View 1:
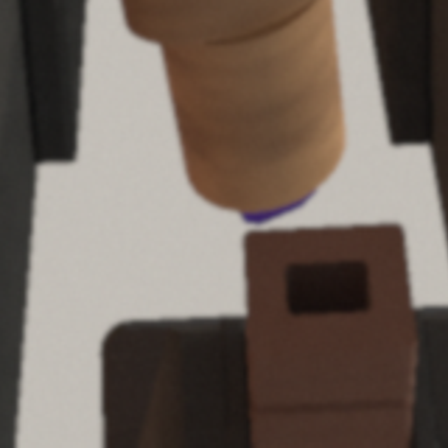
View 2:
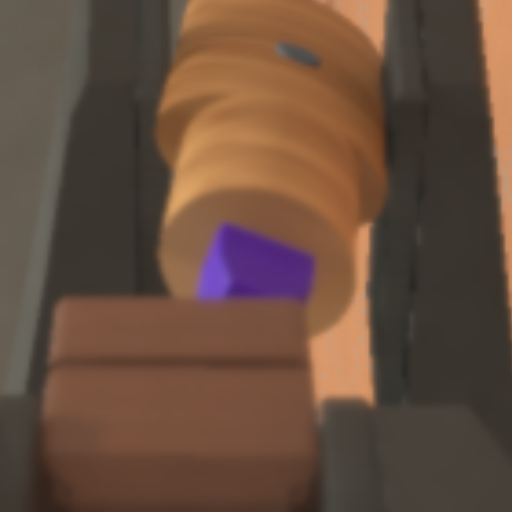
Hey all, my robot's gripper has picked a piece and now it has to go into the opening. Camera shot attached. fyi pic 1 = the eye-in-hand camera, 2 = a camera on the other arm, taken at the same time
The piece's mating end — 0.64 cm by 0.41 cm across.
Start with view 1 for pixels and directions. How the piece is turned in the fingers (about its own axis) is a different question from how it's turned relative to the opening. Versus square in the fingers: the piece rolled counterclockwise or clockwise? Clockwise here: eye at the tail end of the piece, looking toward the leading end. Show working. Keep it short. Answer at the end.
Across its leading end, its midline runs from (251, 213) to (296, 194)
Square in the fingers, that would run from (249, 206) to (298, 202)
So it's rolled about 21° counterclockwise
Final answer: counterclockwise

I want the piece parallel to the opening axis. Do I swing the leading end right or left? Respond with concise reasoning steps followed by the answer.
Leading end at (273, 204)
20 mm back along its center line: (252, 62)
If it were straight, that would be at (269, 60)
The difference has a component of 17.4 px left
At about 13.73 px/mm, that's 17.4 / 13.73 = 1.3 mm
Its tail end leans asin(1.3 / 20) = 4° that way, so its leading end points right
Final answer: left

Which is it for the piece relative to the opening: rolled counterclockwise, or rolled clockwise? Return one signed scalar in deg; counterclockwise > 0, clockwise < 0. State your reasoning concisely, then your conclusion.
Across its leading end, its midline runs from (251, 213) to (296, 194)
Matched to the opening, that would run from (249, 206) to (298, 202)
So it's rolled about 21° counterclockwise
Final answer: 21

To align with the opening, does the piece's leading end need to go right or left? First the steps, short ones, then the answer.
Leading end at (273, 204), opening at (327, 287)
Gap along the axis ≈ 13.7 mm
Pushed straight in, it lands at (276, 289)
Its miss has a component of 52.0 px left
Scale that way ≈ 11.91 px/mm
Offset = 52.0 / 11.91 = 4.4 mm
Final answer: right

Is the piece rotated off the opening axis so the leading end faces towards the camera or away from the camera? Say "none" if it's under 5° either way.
none

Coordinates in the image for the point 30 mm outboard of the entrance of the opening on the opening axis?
(329, 87)

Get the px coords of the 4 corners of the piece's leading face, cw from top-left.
(245, 201), (289, 182), (302, 207), (257, 226)

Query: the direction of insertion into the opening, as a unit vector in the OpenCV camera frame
[0.04, 0.70, 0.72]

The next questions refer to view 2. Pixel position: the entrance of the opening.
(180, 394)

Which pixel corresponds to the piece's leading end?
(252, 309)

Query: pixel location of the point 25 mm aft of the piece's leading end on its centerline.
(267, 186)

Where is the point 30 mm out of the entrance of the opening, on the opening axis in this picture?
(181, 226)

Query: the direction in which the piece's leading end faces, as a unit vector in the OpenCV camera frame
[-0.06, 0.37, -0.93]

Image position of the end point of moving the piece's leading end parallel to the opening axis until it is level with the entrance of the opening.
(258, 393)
